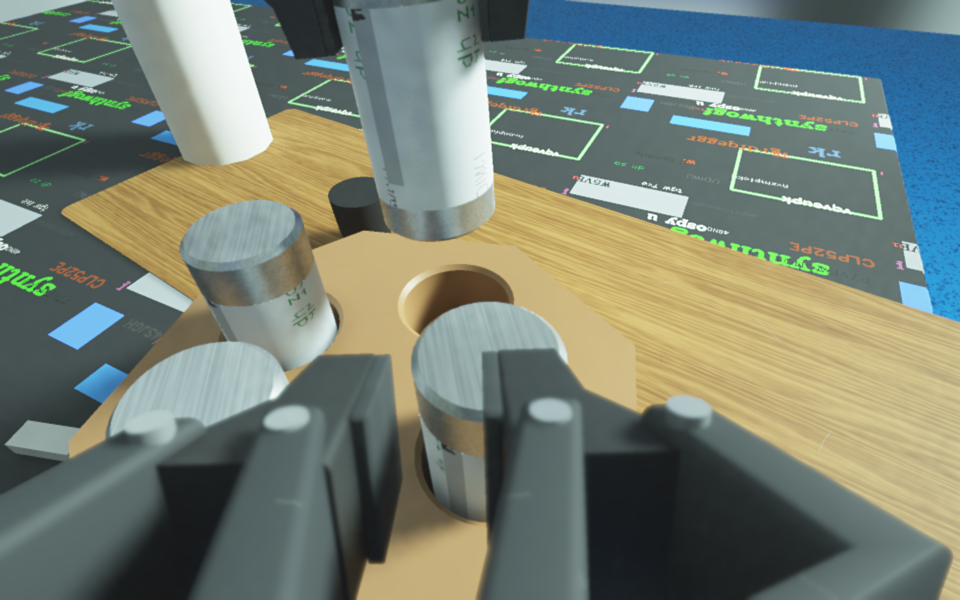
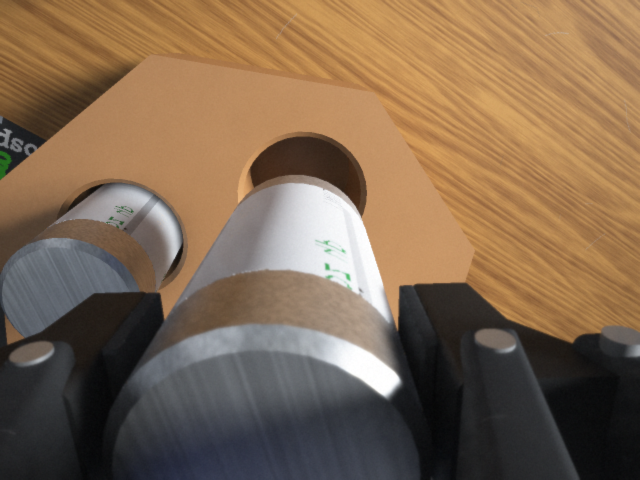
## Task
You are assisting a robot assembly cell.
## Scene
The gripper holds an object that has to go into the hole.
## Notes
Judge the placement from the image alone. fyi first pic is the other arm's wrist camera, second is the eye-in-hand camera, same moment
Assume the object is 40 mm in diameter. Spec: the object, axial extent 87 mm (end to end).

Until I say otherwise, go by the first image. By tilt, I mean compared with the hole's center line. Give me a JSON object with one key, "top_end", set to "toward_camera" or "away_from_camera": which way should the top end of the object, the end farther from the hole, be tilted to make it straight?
{"top_end": "toward_camera"}
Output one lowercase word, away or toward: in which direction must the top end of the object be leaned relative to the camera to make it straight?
toward
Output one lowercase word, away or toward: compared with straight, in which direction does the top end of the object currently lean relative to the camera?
away
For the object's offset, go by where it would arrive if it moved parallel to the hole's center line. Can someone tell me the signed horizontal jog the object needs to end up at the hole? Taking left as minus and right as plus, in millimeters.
+3.2 mm
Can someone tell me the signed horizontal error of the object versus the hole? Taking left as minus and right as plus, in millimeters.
-3.2 mm
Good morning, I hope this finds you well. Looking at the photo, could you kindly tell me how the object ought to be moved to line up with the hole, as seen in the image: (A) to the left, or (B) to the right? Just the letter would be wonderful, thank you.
B
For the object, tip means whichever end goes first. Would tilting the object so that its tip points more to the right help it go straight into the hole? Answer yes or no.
no
